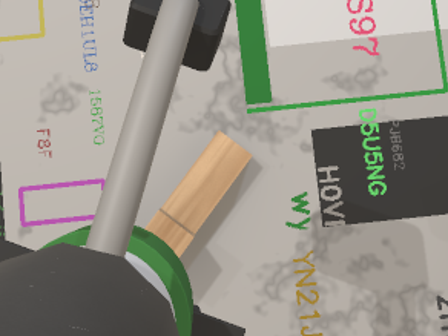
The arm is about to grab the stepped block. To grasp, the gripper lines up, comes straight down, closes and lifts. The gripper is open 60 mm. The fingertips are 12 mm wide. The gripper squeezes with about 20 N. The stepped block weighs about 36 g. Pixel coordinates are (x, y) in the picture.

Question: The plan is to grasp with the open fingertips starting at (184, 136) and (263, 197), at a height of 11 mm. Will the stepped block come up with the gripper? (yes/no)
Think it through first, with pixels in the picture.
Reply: Way in: clear.
The fingers overlap it by 6 mm from their tips.
Width at the pads: 24 mm
Once gripped, the pads press on it head-on.
Weight: about 36 g
Center of mass: (181, 216), 39 mm horizontally from the middle of where it's gripped
The pads can hold that.
Answer: yes
